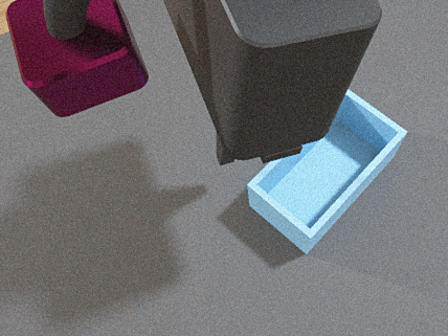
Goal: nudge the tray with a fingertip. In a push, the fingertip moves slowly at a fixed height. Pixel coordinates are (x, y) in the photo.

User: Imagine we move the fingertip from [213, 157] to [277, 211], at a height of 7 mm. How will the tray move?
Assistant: It slides, and turns counterclockwise by about 25° (seen from above).
